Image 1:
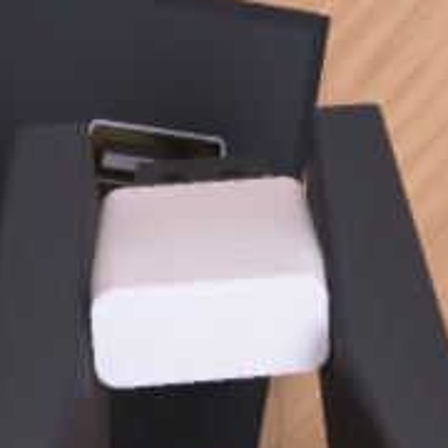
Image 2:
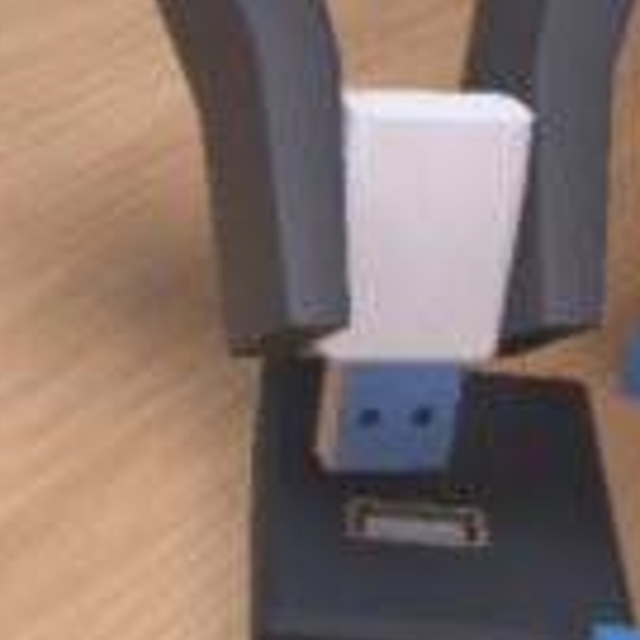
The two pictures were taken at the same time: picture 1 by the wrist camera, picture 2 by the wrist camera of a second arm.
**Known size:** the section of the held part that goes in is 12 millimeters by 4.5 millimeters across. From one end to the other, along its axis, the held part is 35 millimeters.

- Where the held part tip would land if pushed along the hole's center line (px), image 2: (370, 517)
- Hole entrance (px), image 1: (154, 158)
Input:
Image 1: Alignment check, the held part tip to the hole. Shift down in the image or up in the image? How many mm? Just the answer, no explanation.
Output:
Up, 1.2 mm
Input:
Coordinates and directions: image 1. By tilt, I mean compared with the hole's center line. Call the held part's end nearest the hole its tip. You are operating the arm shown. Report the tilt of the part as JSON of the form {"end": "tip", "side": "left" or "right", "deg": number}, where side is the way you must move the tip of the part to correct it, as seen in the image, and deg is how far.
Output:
{"end": "tip", "side": "left", "deg": 1.7}
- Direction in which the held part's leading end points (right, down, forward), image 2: [-0.10, 0.85, 0.52]
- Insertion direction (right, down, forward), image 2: [-0.09, 0.75, 0.66]
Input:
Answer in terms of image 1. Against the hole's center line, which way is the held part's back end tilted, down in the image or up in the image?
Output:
Down
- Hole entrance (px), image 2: (416, 523)
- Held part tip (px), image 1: (202, 180)
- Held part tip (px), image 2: (381, 460)
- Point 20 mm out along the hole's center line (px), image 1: (158, 189)
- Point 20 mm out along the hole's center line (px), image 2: (450, 352)
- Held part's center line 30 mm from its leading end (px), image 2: (427, 157)
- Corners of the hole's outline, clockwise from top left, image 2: (351, 502), (478, 513), (482, 545), (353, 534)
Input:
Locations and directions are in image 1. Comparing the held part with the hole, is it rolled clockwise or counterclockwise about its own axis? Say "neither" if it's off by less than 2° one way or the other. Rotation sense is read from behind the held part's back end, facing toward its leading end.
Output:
Counterclockwise
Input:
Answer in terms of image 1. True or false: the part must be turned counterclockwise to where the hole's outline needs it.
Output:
False
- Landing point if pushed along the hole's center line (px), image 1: (199, 170)
